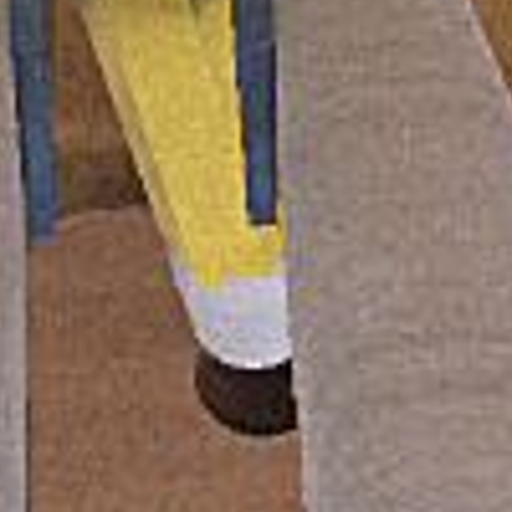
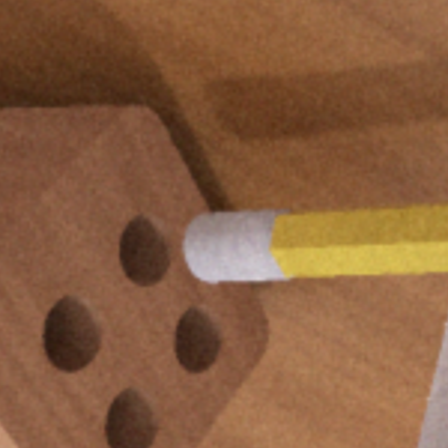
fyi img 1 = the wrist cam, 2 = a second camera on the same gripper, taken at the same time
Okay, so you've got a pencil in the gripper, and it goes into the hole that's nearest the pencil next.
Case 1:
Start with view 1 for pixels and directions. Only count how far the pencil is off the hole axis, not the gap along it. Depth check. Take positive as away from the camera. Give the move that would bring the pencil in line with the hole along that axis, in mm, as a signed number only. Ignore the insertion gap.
-0.7
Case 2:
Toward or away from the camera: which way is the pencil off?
Away from the camera
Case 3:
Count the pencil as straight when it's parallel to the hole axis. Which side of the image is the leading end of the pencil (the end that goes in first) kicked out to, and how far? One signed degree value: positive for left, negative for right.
-4°
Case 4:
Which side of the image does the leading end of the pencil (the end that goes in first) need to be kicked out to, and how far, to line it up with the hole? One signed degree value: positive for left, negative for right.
4°
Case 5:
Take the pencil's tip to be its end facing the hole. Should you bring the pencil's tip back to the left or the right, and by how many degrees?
The left, 4°
